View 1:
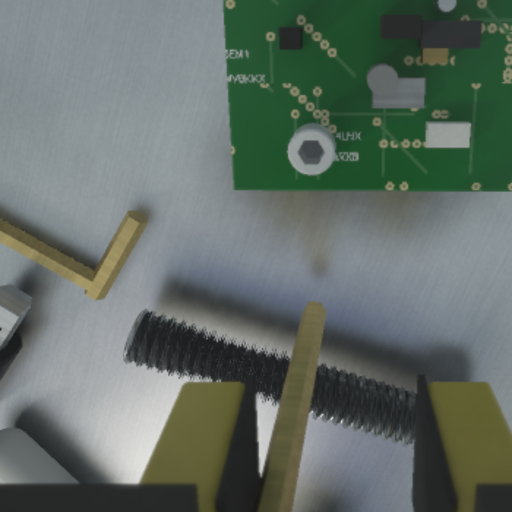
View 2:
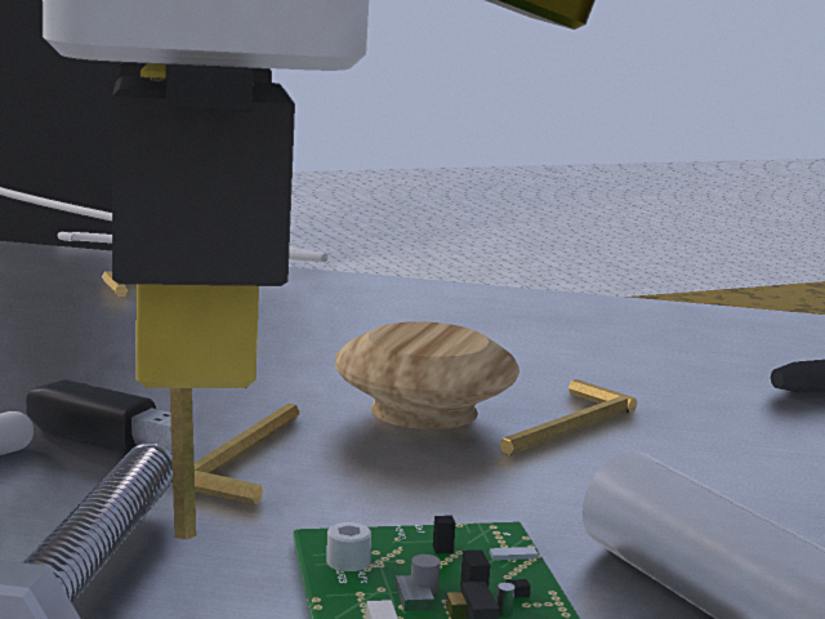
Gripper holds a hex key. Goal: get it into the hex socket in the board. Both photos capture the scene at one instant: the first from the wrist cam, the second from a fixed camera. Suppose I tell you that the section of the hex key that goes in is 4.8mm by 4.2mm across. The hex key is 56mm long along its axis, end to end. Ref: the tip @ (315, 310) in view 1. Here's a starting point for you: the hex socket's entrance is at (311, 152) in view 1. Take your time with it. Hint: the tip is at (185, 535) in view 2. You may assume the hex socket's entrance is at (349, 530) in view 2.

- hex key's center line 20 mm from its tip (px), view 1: (302, 369)
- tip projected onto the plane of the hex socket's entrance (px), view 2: (185, 537)
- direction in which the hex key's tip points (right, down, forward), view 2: [-0.01, 0.98, 0.22]
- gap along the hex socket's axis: 0.03 cm
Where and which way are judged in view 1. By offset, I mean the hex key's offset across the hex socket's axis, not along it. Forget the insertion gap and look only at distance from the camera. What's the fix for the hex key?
Move it toward the camera.
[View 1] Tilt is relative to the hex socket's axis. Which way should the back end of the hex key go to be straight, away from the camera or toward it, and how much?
Toward the camera, 2 degrees.
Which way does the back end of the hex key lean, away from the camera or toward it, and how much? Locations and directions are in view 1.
Away from the camera, 2 degrees.
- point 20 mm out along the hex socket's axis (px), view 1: (302, 179)
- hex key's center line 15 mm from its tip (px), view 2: (183, 463)
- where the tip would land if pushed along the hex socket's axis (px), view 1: (315, 309)
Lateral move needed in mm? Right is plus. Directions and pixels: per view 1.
-5.9 mm
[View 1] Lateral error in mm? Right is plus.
5.9 mm
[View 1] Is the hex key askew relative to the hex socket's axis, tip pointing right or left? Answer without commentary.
right
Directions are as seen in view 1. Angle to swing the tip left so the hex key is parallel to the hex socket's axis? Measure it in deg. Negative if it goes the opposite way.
+3
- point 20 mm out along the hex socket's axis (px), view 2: (353, 437)
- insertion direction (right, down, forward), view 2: [-0.05, 0.96, 0.26]
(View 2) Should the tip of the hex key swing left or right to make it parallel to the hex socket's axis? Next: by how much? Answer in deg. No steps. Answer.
2° left
